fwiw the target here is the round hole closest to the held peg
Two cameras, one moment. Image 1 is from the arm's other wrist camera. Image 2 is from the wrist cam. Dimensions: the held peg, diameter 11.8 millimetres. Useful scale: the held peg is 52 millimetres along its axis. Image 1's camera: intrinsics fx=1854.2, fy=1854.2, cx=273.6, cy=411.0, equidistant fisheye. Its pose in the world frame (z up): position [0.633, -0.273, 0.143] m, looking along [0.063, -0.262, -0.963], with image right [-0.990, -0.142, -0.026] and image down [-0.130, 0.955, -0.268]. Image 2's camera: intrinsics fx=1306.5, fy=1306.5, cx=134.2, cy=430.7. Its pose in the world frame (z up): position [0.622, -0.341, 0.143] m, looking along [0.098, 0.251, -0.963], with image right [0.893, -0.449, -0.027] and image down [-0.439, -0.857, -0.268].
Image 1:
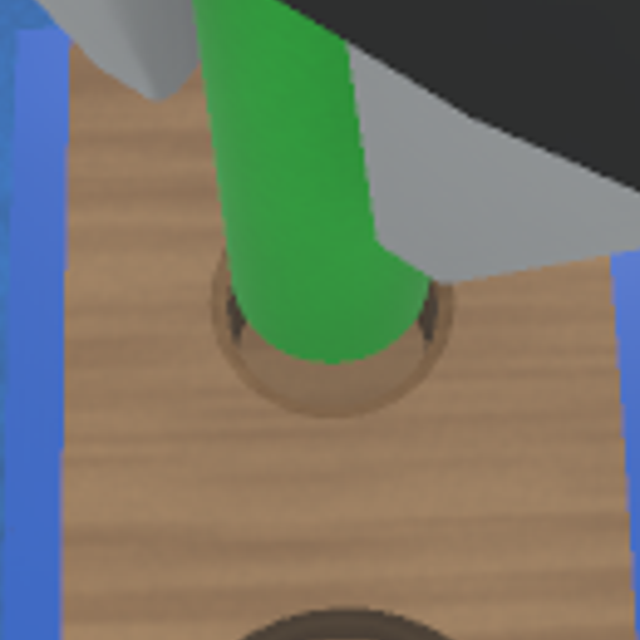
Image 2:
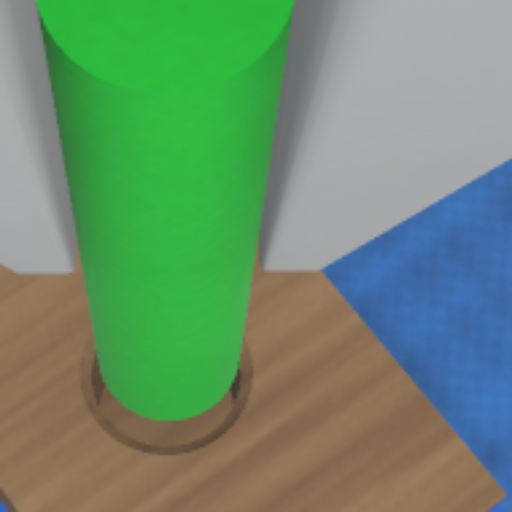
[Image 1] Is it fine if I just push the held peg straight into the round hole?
Yes. It's lined up and straight, so guide it straight in.
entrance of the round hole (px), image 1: [332, 300]
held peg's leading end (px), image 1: [330, 267]
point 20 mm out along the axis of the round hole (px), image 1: [333, 174]
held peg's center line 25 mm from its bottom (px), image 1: [332, 83]
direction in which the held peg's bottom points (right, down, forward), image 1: [0.03, 0.27, 0.96]
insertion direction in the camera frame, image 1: [0.03, 0.27, 0.96]
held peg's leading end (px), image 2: [168, 352]
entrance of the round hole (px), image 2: [166, 371]
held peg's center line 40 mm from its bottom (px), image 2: [166, 108]
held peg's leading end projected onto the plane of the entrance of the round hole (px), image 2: [168, 372]
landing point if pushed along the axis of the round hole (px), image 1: [330, 297]
